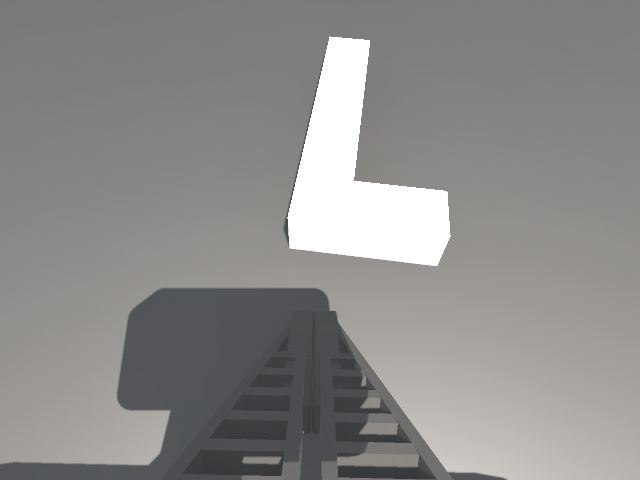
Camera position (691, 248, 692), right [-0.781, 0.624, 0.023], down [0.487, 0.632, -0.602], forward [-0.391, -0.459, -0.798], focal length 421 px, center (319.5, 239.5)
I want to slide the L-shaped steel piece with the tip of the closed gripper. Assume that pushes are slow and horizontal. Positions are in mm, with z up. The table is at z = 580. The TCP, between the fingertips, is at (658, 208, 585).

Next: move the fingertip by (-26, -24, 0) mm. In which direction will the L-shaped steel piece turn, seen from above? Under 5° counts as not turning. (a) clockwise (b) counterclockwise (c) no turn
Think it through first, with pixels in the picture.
The push goes from (314, 321) to (331, 225).
In the picture, it goes mostly up.
The center of mass is at (347, 145). Projected to the push's height, it's at (346, 151).
The push's line passes through the center of mass.
Pushing up, through the center of mass, slides it with almost no turn.
Answer: c
